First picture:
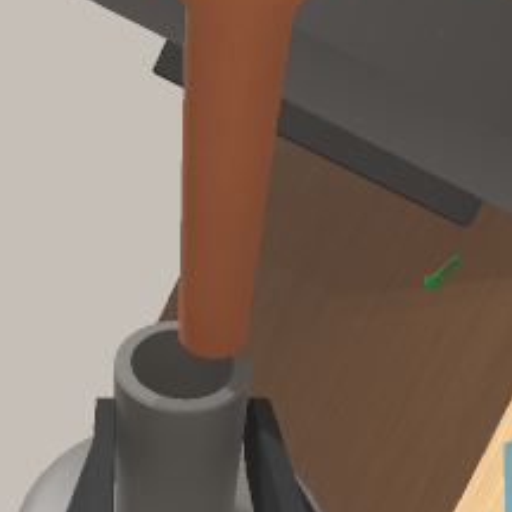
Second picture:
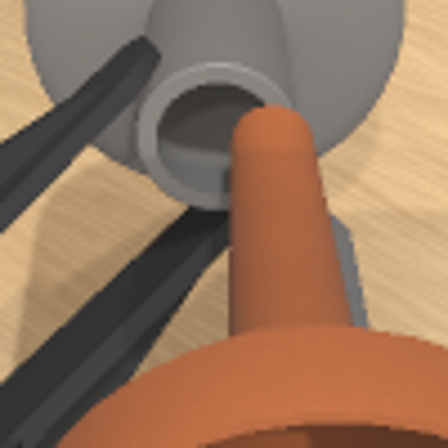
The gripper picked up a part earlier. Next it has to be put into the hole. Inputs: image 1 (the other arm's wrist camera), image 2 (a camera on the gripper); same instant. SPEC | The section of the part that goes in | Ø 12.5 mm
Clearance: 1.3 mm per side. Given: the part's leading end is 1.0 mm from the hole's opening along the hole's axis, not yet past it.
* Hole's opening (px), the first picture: x=182, y=362
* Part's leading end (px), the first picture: x=211, y=336
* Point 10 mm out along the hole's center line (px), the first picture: x=185, y=308
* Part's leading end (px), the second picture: x=272, y=142
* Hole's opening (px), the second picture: x=217, y=139
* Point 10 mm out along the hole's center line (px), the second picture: x=218, y=176
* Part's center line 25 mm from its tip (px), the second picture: x=282, y=243
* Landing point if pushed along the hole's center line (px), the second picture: x=271, y=139
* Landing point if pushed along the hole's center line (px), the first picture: x=211, y=340
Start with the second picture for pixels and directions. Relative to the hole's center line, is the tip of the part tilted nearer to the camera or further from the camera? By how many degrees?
0 deg
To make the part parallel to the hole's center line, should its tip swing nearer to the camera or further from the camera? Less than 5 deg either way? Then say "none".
none
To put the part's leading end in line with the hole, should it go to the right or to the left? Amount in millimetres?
Left, 6.7 mm
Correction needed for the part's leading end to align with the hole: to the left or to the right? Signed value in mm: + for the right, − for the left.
-6.7
